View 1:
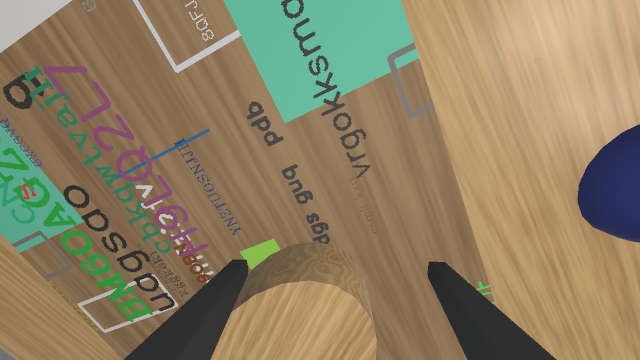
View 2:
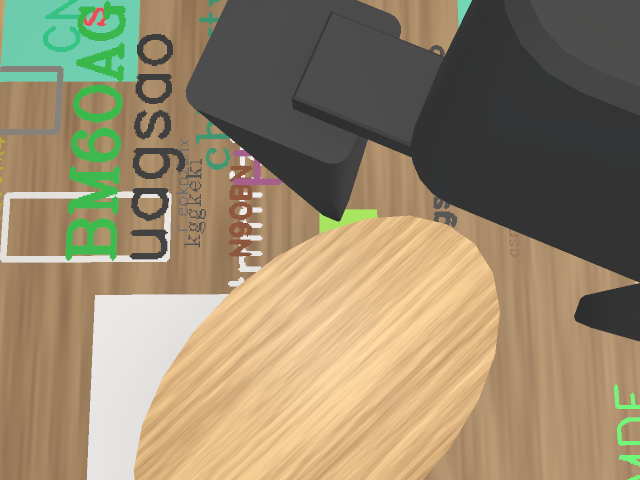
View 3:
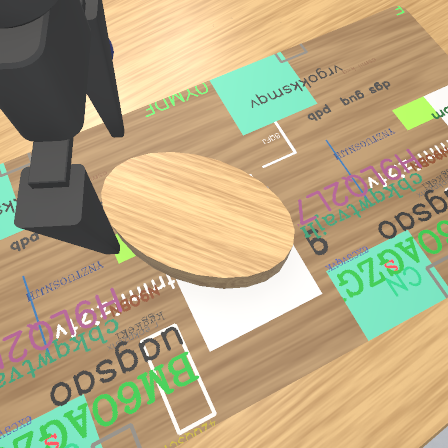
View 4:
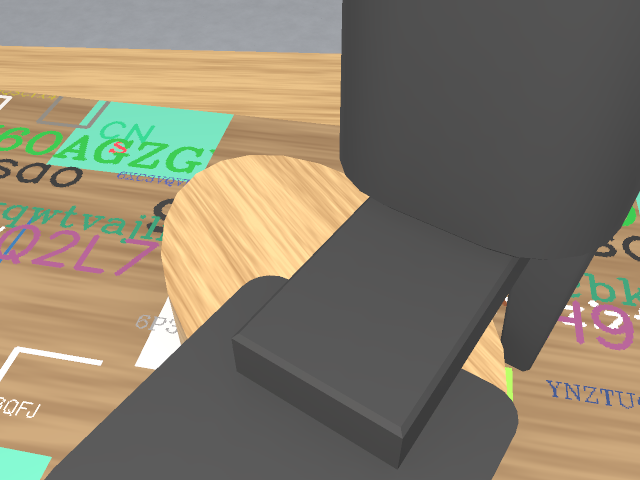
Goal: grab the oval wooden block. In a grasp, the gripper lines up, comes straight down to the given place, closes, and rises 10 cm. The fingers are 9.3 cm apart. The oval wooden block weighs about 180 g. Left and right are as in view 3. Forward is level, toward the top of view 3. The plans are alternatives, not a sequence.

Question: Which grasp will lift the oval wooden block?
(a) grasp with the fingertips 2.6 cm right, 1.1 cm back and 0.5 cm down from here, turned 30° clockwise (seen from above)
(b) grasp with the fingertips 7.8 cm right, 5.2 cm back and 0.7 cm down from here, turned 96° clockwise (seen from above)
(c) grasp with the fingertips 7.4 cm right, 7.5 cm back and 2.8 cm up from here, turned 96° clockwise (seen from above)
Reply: (a)
